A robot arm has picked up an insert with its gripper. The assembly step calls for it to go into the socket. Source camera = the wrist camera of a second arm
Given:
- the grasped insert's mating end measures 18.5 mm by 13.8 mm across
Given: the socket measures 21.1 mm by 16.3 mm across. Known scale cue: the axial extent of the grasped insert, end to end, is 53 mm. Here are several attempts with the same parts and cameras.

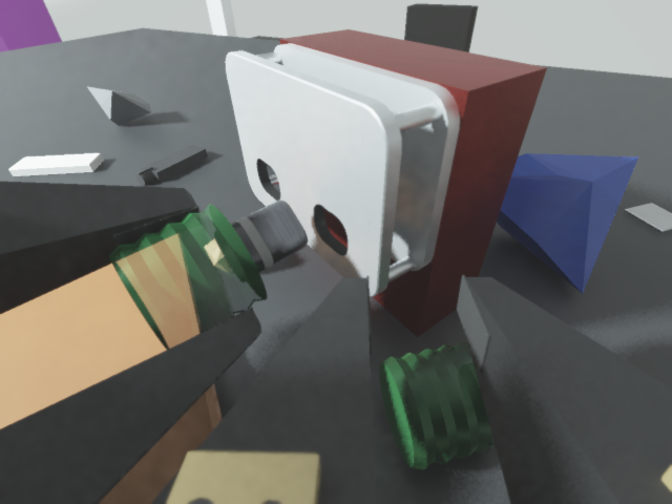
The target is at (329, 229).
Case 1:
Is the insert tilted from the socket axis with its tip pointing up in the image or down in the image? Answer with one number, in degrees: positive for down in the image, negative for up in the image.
-5
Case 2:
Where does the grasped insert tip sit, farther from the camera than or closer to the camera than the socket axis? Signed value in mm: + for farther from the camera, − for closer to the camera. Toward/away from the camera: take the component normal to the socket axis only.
+5
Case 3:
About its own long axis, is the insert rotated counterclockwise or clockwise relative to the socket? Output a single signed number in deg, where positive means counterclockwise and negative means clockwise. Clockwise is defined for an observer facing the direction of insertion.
-41
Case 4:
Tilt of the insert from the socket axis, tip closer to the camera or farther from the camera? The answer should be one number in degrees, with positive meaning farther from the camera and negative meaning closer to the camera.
-1
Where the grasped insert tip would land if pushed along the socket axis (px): (316, 214)
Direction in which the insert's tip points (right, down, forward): [0.77, -0.47, 0.43]
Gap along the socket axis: 10 mm

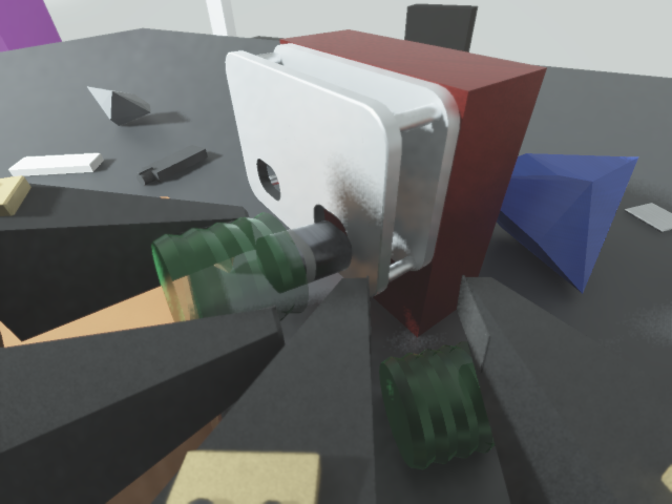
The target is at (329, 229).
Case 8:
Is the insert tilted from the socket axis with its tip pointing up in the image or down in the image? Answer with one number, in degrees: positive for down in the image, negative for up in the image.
+7
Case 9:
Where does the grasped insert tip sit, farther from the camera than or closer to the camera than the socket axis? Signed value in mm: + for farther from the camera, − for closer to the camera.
-5
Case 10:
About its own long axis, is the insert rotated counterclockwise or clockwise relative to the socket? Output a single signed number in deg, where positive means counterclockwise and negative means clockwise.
-1
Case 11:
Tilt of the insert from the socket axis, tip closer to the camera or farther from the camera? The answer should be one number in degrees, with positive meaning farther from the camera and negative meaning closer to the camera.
+5
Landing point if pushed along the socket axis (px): (342, 241)
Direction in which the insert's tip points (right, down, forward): [0.81, -0.26, 0.53]
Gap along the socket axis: 3 mm

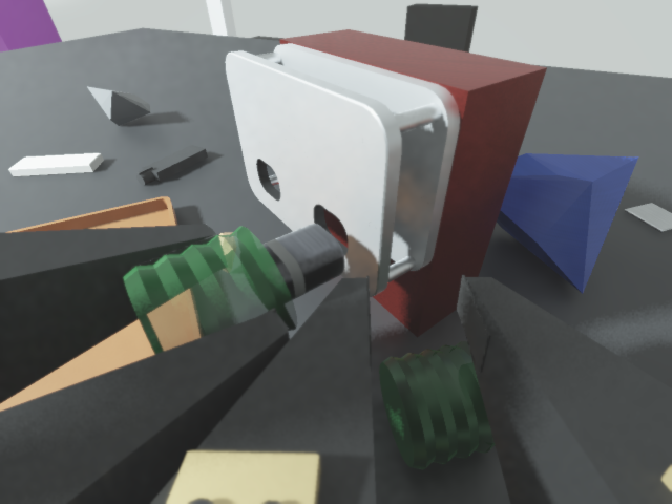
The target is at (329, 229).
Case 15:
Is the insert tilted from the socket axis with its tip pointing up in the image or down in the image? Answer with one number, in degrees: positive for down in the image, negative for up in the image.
0
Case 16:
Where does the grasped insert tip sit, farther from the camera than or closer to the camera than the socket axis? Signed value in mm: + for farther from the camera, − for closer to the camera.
-12
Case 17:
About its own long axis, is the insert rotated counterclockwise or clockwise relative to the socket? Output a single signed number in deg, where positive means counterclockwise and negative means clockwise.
0
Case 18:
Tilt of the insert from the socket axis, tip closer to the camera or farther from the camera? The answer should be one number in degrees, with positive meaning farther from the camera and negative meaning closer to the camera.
0
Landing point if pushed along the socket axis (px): (351, 236)
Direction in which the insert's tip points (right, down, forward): [0.81, -0.39, 0.44]
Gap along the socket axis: 9 mm

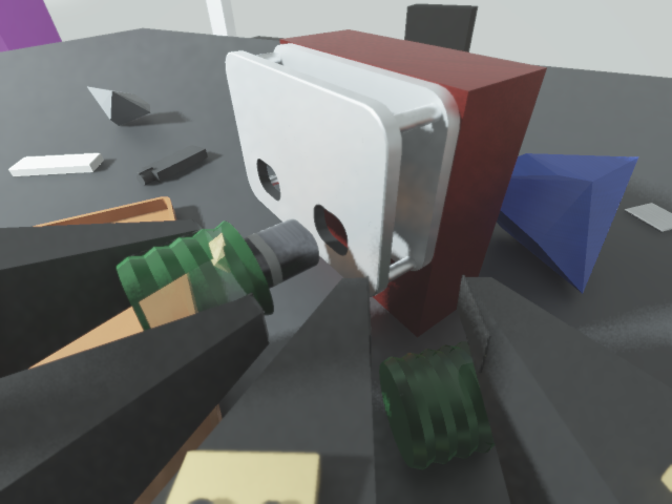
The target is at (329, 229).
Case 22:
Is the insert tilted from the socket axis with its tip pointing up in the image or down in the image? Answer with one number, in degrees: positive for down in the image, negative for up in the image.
0
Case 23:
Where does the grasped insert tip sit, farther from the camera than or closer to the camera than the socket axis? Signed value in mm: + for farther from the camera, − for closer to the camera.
0
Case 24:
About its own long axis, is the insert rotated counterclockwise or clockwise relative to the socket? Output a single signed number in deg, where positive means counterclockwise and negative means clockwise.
0
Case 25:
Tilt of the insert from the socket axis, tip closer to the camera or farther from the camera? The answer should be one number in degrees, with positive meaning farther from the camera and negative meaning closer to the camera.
0
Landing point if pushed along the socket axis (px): (329, 229)
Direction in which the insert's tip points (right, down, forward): [0.80, -0.39, 0.45]
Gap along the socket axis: 11 mm

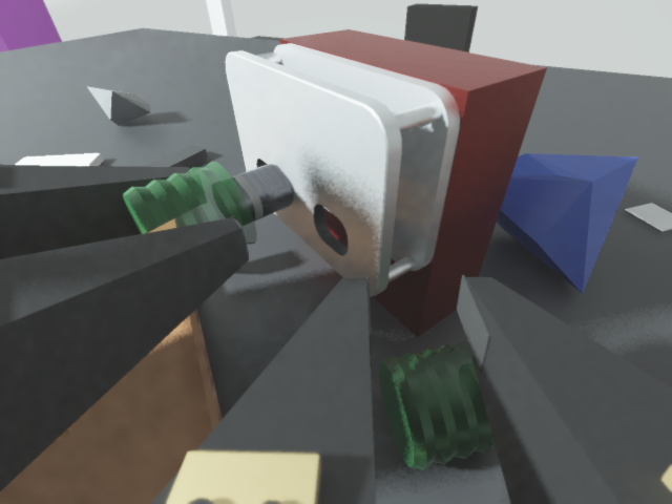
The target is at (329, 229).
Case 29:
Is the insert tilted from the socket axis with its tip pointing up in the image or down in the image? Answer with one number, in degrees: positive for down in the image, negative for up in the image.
-2
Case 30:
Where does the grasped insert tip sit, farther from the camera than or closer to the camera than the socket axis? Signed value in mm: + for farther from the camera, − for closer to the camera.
+24
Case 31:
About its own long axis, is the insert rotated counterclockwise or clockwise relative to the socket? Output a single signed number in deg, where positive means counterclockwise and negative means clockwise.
-16
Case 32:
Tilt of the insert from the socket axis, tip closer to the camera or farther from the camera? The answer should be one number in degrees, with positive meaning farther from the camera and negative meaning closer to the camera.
+3
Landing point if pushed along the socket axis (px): (282, 183)
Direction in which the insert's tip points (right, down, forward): [0.77, -0.42, 0.48]
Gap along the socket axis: 1 mm
